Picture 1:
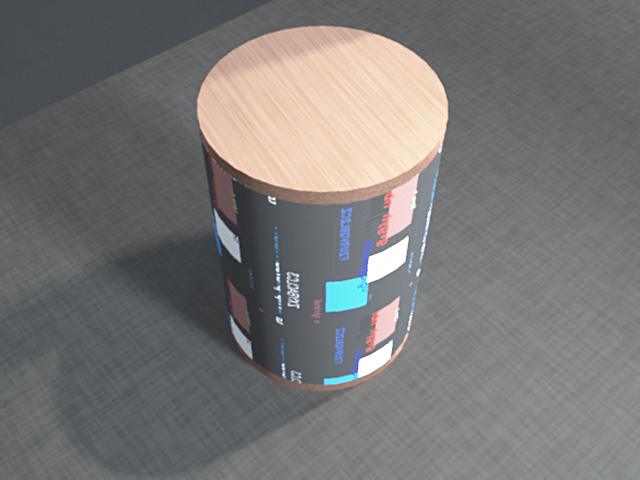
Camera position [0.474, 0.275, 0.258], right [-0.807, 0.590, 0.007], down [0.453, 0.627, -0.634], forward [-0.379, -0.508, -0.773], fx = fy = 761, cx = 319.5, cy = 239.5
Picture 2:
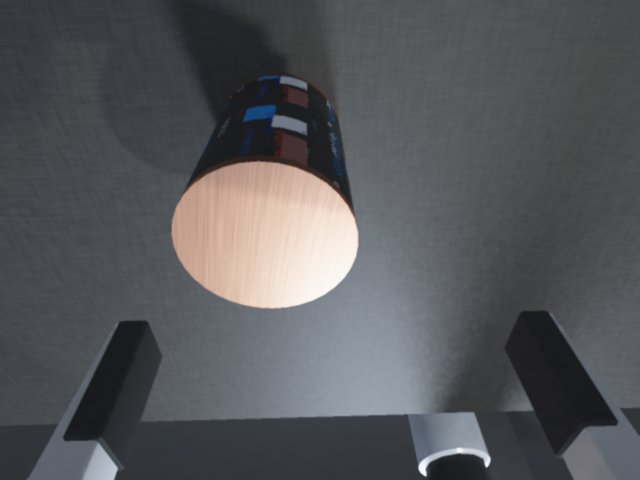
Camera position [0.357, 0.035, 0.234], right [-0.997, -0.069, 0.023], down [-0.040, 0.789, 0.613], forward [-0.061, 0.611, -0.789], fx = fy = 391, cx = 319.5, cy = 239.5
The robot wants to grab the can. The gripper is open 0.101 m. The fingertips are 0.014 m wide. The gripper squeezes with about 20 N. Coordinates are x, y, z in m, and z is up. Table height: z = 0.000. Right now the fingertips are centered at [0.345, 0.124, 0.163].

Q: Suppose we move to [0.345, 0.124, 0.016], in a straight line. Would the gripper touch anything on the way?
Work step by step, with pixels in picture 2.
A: Path of the gripper's tip: [334, 334] to [321, 131]
Height above the table: 0.163 m to 0.016 m
After 0.054 m, a finger hits the can at [200, 243].
Answer: Yes.

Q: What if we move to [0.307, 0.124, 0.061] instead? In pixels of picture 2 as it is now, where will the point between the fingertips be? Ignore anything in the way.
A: [401, 171]

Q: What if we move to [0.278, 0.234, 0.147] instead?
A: [446, 453]

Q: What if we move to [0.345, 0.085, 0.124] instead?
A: [339, 149]

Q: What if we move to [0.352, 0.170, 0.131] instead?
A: [305, 344]

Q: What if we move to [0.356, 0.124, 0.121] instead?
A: [300, 242]

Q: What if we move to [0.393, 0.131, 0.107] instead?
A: [207, 231]

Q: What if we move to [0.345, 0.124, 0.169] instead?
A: [337, 352]

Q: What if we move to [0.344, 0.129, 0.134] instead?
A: [332, 278]
